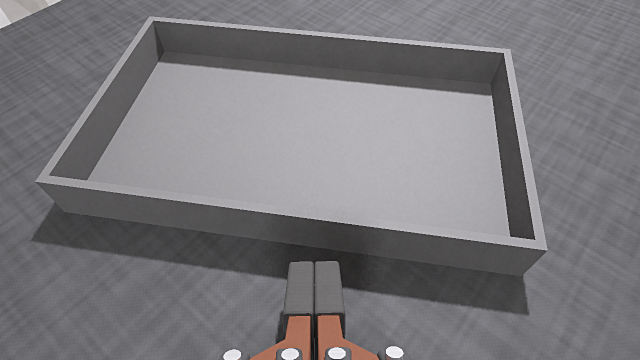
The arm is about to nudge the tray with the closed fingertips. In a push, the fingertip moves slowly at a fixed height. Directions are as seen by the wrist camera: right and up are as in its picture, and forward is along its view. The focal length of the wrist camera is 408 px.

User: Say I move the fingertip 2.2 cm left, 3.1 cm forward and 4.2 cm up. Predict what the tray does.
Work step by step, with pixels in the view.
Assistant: The push goes from (314, 283) to (269, 178).
In the view, it goes mostly up.
The center of mass is at (304, 131). Projected to the push's height, it's at (304, 125).
The push's line passes left of the center of mass.
Pushing up, left of the center of mass, turns it clockwise.
Answer: It slides, and turns clockwise by about 10° (seen from above).
